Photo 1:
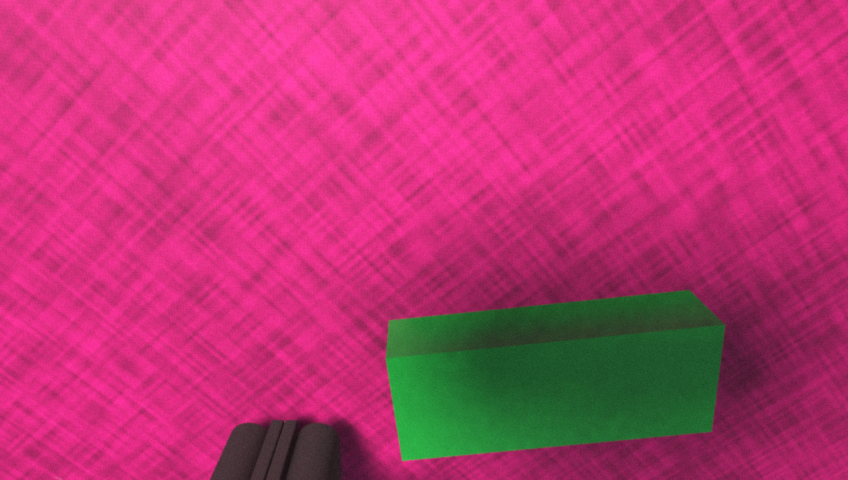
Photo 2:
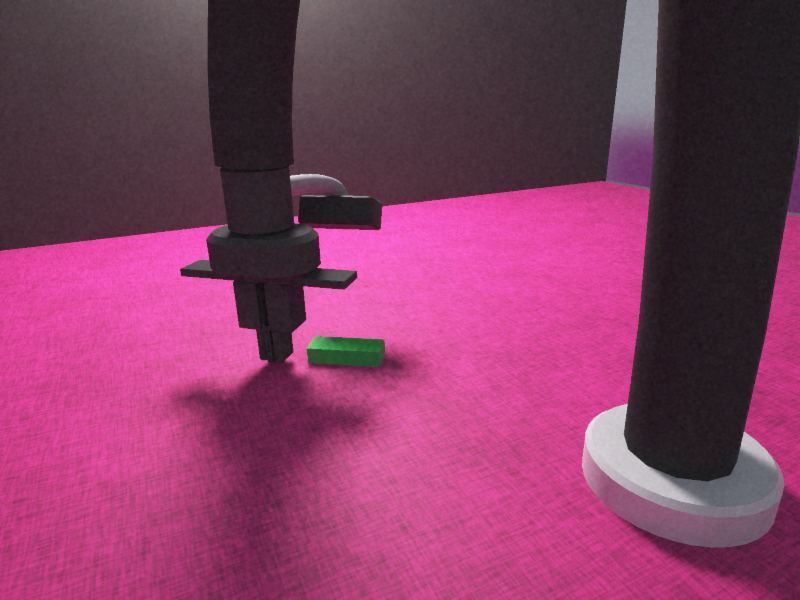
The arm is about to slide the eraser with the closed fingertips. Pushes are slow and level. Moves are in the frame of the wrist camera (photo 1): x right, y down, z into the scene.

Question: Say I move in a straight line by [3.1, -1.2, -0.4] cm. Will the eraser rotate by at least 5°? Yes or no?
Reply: No
